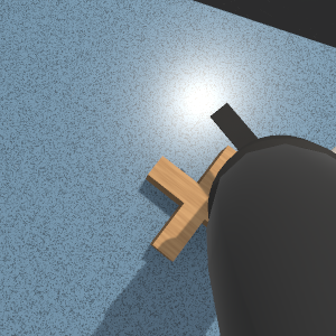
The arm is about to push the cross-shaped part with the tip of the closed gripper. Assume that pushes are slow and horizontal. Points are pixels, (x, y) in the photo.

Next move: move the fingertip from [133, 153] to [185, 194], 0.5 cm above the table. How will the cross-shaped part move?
It slides along with almost no turn.
